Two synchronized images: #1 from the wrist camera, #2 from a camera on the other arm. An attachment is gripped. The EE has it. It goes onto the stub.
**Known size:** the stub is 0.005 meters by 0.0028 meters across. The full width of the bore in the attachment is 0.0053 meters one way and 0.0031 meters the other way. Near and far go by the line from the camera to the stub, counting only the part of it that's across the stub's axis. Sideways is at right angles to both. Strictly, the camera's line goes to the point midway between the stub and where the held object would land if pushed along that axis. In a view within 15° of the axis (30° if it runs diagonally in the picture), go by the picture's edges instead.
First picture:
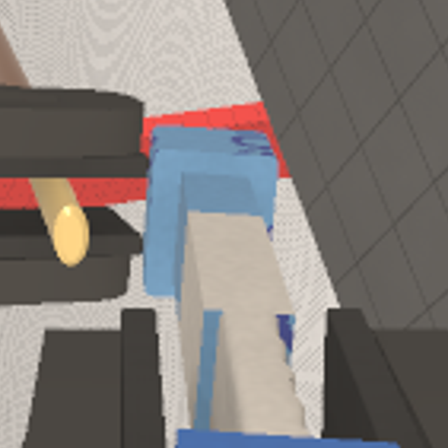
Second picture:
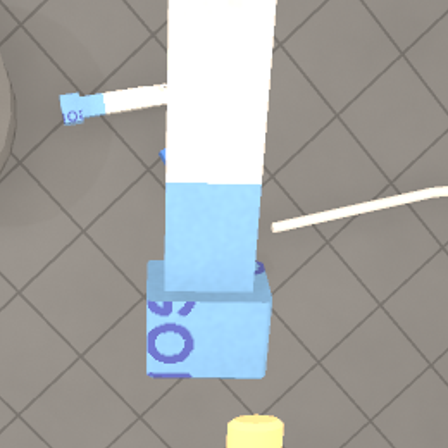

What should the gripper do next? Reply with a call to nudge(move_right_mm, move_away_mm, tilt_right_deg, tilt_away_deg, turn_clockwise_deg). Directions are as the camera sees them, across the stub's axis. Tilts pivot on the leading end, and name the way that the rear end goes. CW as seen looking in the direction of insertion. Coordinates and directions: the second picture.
nudge(5.1, -9.4, -1, 9, -4)

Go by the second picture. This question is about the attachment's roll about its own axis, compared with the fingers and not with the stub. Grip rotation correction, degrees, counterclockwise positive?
+4.0°

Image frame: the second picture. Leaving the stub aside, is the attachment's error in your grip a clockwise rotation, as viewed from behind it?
Yes
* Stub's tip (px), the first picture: [72, 237]
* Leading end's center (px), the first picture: [204, 196]
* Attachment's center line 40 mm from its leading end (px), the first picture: [248, 408]
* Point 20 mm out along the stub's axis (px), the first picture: [111, 330]
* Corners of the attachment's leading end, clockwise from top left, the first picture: [151, 123], [268, 131], [255, 268], [141, 261]
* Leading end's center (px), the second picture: [204, 355]
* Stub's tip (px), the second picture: [256, 419]
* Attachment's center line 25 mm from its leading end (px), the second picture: [216, 88]
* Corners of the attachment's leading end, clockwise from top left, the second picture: [147, 332], [256, 334], [265, 380], [145, 379]
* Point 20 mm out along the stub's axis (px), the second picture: [271, 186]
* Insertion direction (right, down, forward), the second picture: [-0.02, 0.91, 0.41]
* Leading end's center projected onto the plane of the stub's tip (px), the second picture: [203, 375]
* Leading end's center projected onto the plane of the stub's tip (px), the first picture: [198, 189]
